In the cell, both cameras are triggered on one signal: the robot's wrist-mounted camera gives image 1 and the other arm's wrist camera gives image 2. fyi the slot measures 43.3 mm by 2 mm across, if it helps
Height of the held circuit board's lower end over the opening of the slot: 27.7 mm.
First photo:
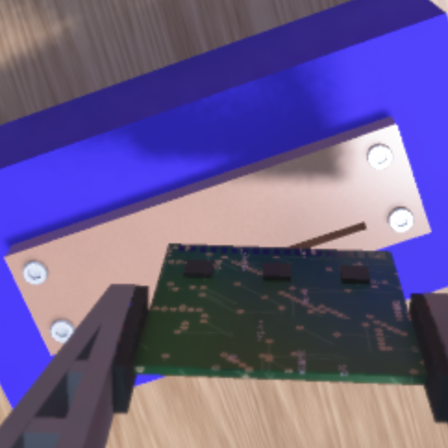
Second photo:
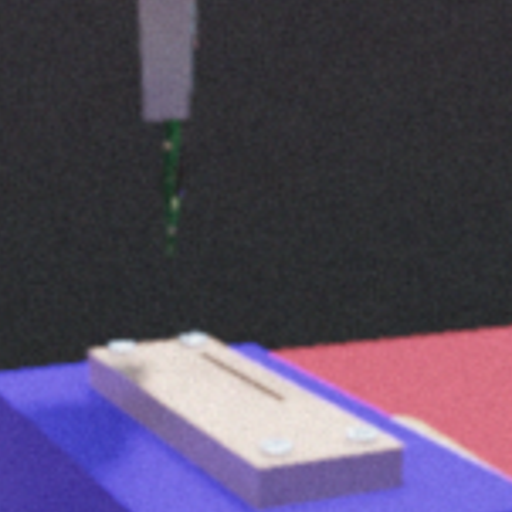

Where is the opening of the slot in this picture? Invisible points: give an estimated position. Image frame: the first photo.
(274, 255)
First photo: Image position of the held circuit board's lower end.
(279, 250)
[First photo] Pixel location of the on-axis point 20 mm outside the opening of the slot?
(276, 294)
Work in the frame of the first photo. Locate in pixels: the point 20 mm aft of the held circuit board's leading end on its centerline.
(279, 295)
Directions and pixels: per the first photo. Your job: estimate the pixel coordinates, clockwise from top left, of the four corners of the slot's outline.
(182, 281), (364, 221), (367, 229), (185, 288)
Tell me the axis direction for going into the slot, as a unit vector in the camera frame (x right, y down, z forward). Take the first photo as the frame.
[0.00, -0.30, 0.95]
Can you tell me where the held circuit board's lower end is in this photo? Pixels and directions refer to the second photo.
(173, 235)
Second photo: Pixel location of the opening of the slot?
(240, 375)
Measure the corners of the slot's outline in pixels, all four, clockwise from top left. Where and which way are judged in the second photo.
(196, 353), (205, 352), (289, 400), (279, 401)
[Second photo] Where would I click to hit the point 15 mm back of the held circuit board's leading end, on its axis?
(172, 158)
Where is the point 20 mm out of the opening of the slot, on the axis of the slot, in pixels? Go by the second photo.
(239, 273)
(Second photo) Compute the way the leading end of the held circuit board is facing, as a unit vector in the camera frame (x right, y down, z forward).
[0.01, 1.00, 0.01]
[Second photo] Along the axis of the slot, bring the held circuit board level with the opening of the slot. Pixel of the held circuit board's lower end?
(173, 377)
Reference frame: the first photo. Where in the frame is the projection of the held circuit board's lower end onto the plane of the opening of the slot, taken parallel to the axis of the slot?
(276, 201)
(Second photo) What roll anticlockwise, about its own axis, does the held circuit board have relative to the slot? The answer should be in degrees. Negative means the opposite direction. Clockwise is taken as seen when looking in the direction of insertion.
-21
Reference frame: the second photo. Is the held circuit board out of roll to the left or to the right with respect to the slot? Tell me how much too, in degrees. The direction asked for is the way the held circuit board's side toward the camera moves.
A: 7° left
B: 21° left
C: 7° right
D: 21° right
B
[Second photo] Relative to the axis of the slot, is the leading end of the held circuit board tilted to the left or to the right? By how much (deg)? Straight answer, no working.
0°
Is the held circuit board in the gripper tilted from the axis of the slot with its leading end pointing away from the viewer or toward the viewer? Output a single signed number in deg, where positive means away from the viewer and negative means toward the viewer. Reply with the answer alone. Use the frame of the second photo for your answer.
1
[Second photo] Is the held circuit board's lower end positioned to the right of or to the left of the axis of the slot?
Left
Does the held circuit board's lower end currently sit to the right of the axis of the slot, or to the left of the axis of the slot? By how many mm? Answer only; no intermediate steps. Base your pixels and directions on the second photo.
12.9 mm left
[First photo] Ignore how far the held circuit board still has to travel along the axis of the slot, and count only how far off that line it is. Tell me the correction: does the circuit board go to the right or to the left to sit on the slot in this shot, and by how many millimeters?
To the left, 1.2 millimeters
